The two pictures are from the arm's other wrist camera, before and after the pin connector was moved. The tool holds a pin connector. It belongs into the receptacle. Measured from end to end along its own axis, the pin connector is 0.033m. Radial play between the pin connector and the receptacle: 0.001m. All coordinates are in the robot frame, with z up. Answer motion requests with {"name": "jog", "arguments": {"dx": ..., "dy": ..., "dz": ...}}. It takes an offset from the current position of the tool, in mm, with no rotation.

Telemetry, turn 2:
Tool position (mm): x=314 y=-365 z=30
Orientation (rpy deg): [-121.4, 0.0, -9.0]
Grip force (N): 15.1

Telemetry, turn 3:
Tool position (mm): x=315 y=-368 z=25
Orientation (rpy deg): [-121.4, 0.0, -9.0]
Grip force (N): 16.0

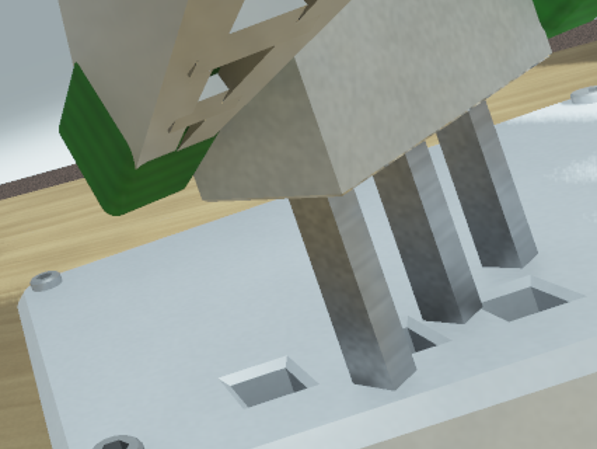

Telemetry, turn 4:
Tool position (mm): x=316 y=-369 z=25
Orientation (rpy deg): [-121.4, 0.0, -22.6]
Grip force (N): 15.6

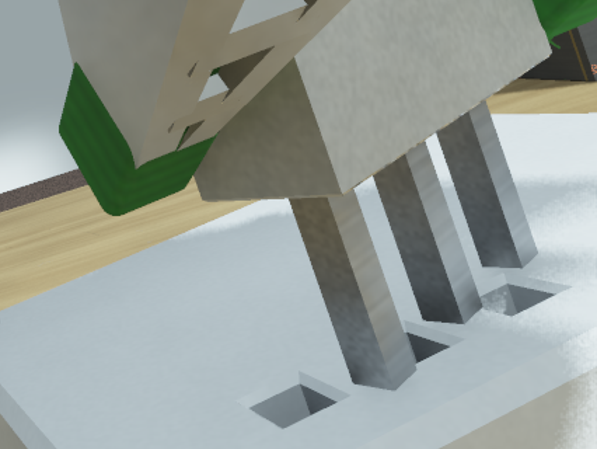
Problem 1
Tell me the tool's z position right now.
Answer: 25 mm
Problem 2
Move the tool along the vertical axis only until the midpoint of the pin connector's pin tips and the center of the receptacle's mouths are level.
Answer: {"name": "jog", "arguments": {"dx": 0, "dy": 0, "dz": 0}}
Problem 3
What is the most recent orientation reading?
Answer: [-121.4, 0.0, -22.6]
